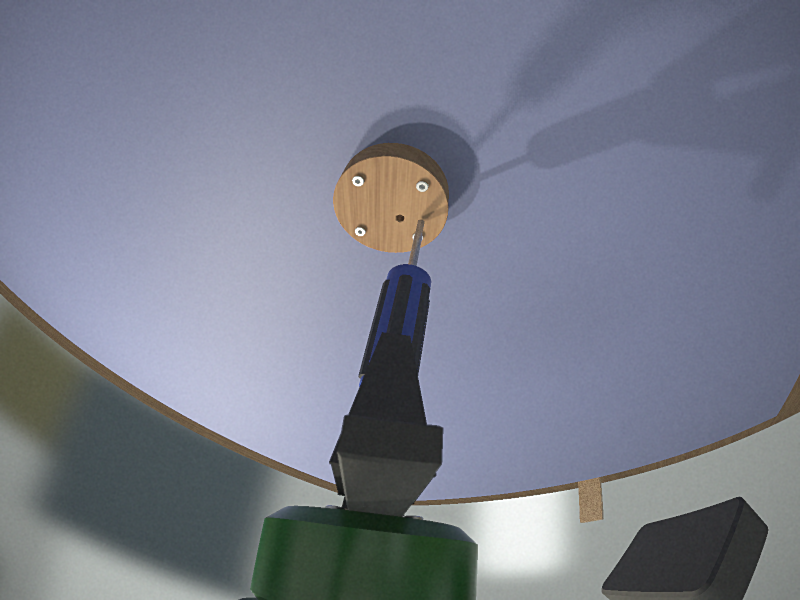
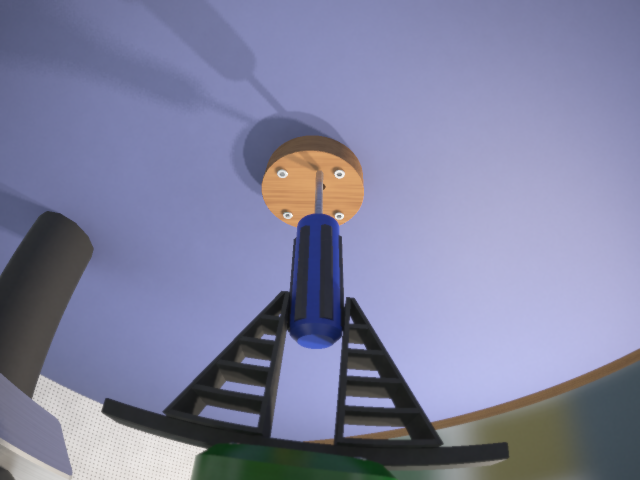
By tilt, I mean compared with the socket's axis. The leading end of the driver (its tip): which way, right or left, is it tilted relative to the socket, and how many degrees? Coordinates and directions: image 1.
Right, 2°
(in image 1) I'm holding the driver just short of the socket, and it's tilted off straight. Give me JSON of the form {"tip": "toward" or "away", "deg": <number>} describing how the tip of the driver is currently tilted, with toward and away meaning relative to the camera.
{"tip": "toward", "deg": 3}
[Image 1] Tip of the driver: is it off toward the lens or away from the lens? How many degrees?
Toward the lens, 3°
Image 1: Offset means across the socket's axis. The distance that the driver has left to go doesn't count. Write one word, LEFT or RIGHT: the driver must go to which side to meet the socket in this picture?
LEFT
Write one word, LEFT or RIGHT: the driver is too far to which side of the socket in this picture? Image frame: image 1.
RIGHT
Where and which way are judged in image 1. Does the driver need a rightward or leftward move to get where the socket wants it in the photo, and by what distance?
Leftward, 11.0 mm
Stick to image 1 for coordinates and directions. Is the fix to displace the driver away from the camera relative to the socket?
Yes
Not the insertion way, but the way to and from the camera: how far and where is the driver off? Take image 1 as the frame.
1.4 mm too close to the camera
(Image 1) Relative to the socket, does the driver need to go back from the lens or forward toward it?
Back from the lens, 1.4 mm.
